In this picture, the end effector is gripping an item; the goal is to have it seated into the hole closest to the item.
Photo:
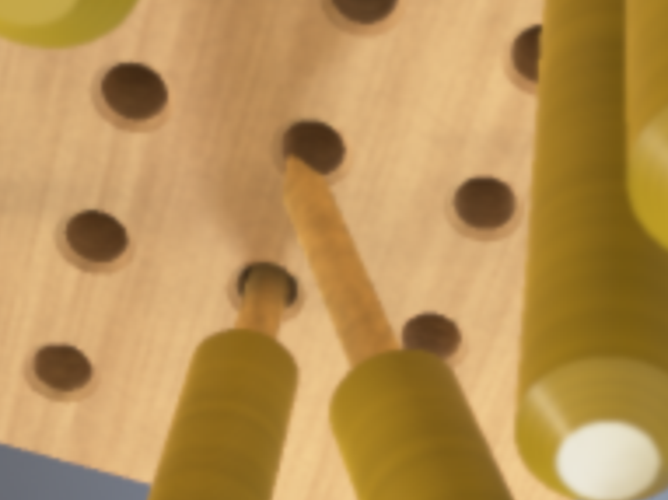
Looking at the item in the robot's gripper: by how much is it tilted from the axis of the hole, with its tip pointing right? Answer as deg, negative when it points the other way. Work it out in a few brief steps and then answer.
Tip at [291, 157]
30 mm back along its center line: [388, 389]
If it were straight, that would be at [224, 402]
The difference has a component of 155.5 px right
At about 16.12 px/mm, that's 155.5 / 16.12 = 9.6 mm
Its tail end leans asin(9.6 / 30) = 19° that way, so its tip points left
Answer: -19
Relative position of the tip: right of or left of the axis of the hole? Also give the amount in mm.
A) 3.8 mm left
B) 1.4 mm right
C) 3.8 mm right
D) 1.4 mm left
D
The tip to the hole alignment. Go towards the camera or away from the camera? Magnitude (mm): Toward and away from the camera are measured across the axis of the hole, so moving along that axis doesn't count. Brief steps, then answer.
Tip at [291, 157], hole at [312, 153]
Gap along the axis ≈ 4.6 mm
Pushed straight in, it lands at [299, 127]
Its miss has a component of 21.0 px towards the camera
Scale that way ≈ 11.04 px/mm
Offset = 21.0 / 11.04 = 1.9 mm
Answer: 1.9 mm away
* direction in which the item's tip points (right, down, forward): [-0.33, -0.56, 0.76]
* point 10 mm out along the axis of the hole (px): [294, 221]
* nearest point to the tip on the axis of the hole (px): [304, 183]
